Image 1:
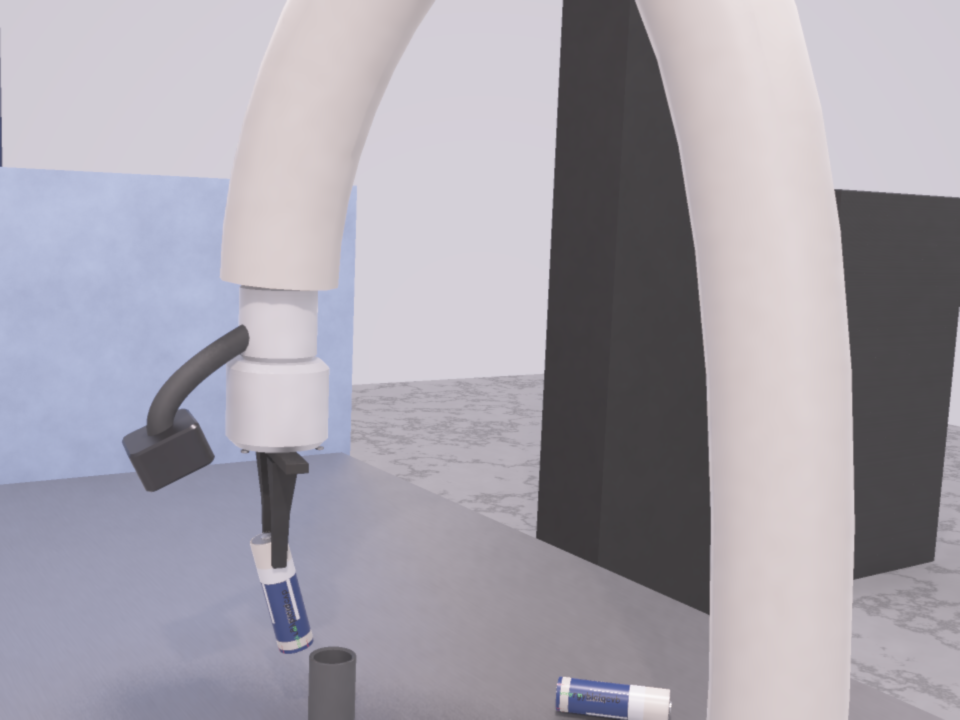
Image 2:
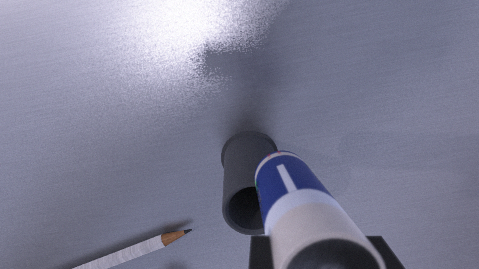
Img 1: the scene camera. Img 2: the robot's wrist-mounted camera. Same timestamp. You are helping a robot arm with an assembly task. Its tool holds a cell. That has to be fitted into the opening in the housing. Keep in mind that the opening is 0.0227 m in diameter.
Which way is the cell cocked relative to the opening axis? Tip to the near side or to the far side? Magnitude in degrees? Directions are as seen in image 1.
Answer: 4 deg to the far side
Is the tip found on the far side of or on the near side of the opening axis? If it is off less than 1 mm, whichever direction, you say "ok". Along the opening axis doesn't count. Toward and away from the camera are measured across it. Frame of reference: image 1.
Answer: far side
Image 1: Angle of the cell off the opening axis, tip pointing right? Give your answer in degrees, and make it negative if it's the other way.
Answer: 15
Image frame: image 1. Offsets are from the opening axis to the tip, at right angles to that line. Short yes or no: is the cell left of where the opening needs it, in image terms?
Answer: Yes
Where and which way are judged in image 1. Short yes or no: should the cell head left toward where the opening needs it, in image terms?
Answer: No
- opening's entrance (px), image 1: [332, 655]
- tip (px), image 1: [296, 645]
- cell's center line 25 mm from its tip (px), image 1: [286, 607]
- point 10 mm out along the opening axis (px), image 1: [333, 639]
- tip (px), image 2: [281, 176]
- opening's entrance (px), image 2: [254, 210]
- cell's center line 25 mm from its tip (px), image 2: [292, 199]
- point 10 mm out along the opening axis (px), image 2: [255, 226]
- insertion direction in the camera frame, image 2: [-0.02, -0.43, 0.90]
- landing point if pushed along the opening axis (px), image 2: [280, 170]
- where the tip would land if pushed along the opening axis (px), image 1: [296, 652]
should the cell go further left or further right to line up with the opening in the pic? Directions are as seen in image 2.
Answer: further left
